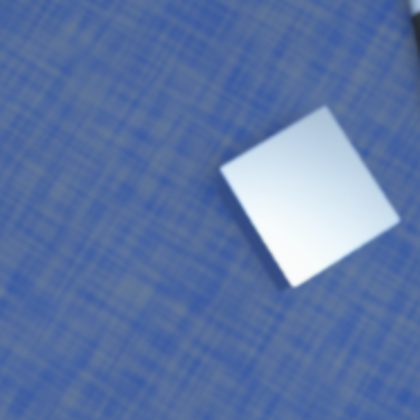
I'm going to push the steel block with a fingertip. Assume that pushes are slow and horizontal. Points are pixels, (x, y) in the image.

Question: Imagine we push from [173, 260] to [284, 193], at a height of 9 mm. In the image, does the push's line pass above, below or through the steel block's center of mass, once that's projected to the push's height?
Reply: Above it

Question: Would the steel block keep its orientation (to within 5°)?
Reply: No
